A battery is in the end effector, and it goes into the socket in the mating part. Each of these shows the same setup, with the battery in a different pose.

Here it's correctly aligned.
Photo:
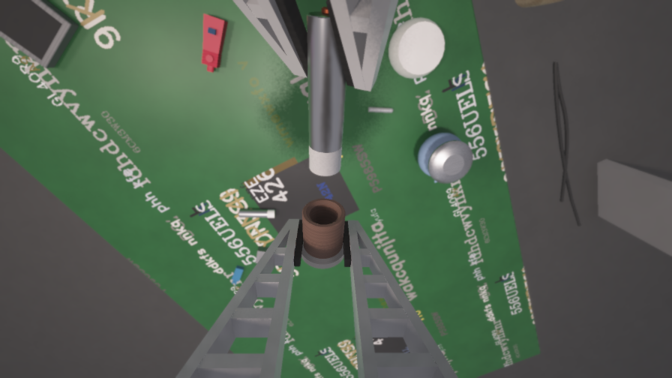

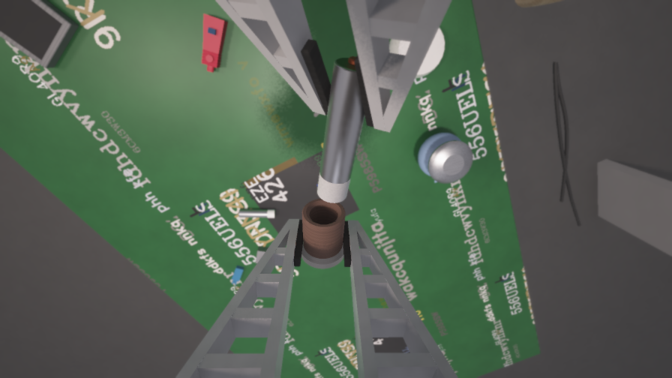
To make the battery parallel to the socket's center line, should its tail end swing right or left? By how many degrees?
left, 5°
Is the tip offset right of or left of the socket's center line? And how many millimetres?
right, 2.7 mm
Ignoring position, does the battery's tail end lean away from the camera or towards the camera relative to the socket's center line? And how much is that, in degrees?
towards, 3°
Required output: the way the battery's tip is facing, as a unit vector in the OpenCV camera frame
[-0.14, 0.75, 0.65]

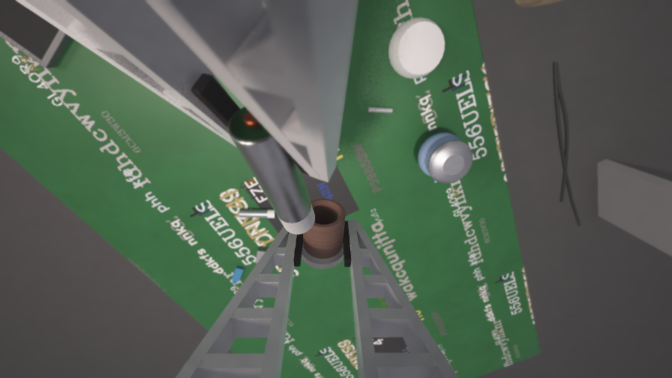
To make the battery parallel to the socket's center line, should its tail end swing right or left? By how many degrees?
right, 8°
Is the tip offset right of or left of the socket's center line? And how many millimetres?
left, 8.7 mm
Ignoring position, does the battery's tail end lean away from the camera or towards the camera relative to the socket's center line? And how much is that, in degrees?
towards, 20°
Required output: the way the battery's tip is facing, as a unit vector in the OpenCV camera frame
[0.06, 0.52, 0.85]
